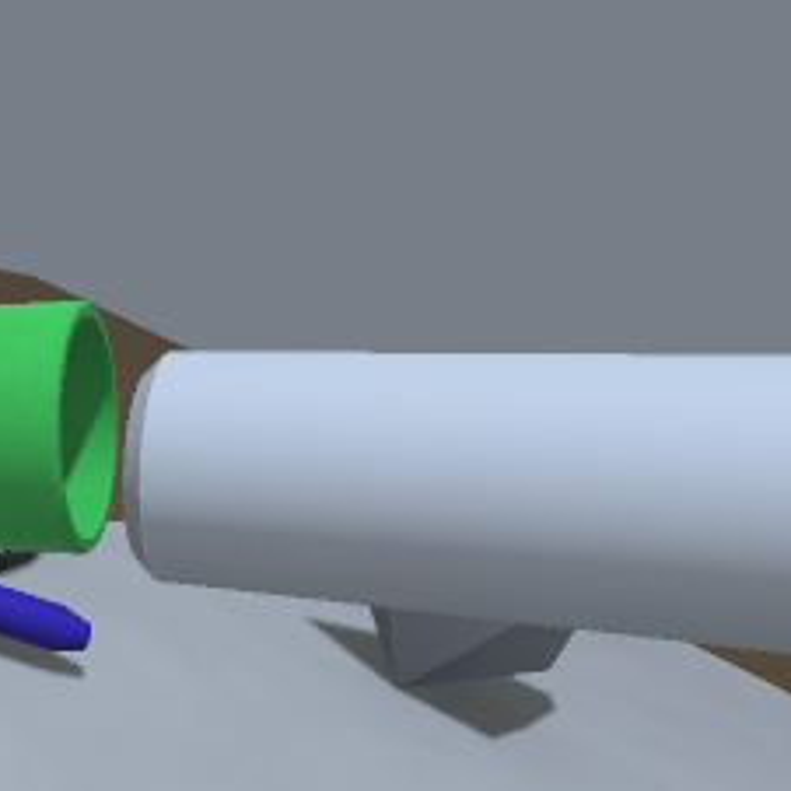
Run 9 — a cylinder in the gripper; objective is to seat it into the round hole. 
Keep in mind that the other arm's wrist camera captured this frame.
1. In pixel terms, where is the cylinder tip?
[147, 465]

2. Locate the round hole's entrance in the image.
[90, 427]

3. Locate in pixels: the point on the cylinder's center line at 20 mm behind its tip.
[448, 483]

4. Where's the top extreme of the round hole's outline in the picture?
[90, 315]

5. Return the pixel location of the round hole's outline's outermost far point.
[115, 429]

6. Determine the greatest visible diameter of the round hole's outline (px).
224

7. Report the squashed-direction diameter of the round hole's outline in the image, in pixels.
54

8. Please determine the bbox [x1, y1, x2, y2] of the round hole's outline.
[60, 315, 115, 539]

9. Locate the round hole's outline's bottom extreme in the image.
[90, 539]

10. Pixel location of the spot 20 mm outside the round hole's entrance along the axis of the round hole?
[372, 427]

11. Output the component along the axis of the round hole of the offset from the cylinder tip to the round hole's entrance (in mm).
4.6

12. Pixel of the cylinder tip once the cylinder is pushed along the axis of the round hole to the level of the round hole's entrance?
[87, 464]

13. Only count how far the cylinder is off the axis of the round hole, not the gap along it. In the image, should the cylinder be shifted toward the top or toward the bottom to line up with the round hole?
Toward the top

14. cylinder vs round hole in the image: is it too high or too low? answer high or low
low

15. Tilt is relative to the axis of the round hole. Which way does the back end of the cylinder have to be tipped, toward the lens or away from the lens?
Away from the lens

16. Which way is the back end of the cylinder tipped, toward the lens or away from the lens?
Toward the lens

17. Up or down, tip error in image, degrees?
Up 3°

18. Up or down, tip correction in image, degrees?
Down 3°

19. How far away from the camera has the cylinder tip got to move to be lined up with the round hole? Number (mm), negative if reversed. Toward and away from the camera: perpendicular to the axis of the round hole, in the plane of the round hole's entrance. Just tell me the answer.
1.0
